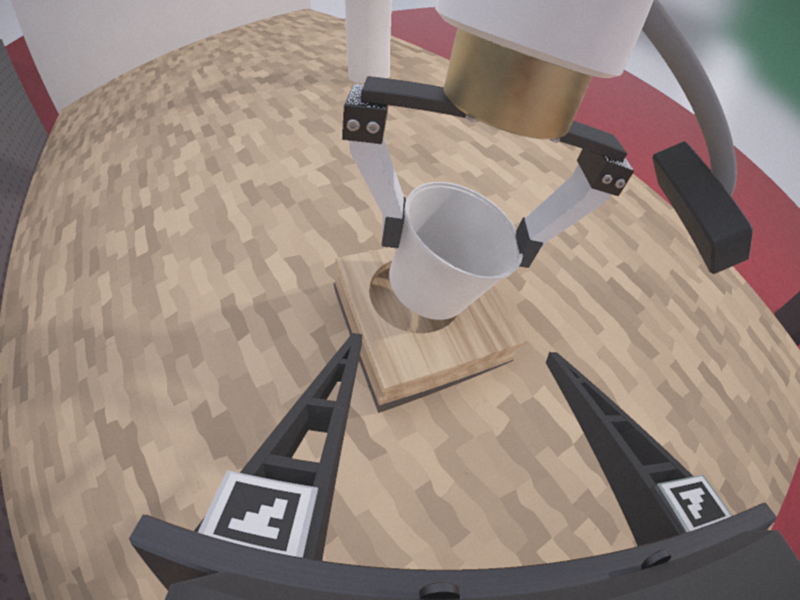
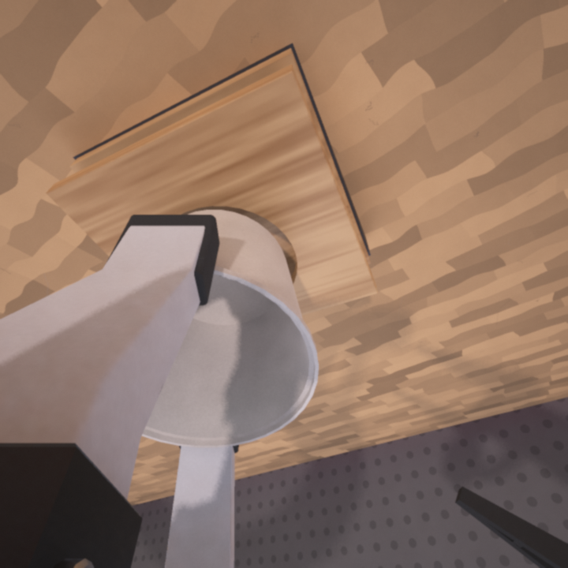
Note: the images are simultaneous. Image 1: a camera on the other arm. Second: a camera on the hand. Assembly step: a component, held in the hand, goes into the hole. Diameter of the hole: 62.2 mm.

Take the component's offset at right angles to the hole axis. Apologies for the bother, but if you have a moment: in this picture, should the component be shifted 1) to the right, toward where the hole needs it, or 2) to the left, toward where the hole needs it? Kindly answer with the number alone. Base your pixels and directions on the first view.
2
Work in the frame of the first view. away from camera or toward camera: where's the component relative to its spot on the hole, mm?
away from camera, 2 mm
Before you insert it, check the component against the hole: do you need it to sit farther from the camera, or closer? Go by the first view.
Closer
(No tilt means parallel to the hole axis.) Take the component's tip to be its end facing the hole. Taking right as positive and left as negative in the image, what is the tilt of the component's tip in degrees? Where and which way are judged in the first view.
-10°
